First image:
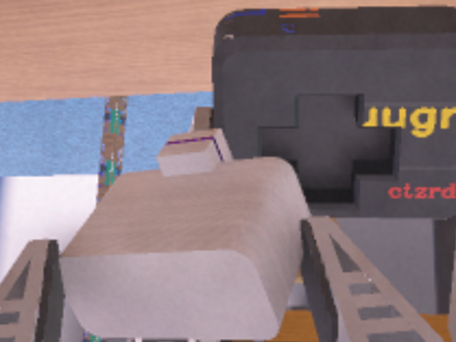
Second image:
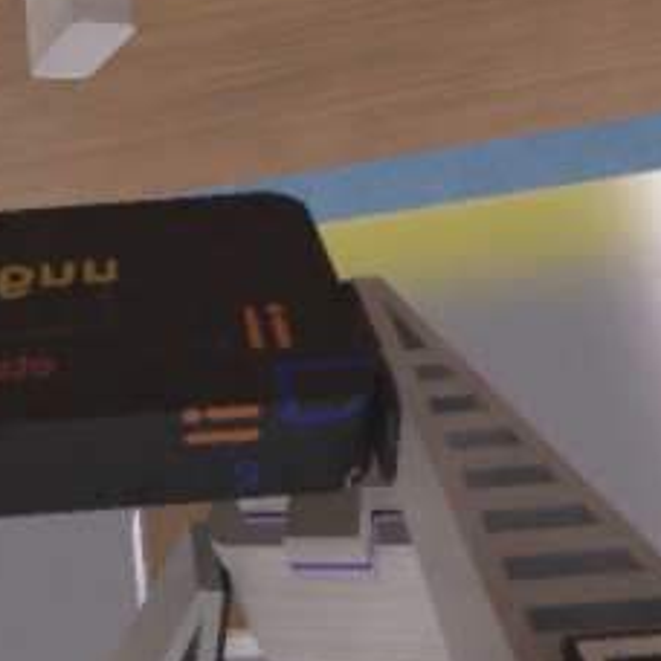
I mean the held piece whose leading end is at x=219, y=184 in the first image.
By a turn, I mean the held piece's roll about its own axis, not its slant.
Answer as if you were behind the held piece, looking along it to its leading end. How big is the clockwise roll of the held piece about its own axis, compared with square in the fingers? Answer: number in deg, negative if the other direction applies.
-19
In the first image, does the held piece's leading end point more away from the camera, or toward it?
Away
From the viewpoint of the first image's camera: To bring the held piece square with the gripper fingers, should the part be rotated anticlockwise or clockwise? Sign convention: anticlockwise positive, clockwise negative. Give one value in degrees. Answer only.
-19
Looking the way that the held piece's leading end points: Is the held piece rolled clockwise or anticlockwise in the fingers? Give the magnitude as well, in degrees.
Anticlockwise, 19°
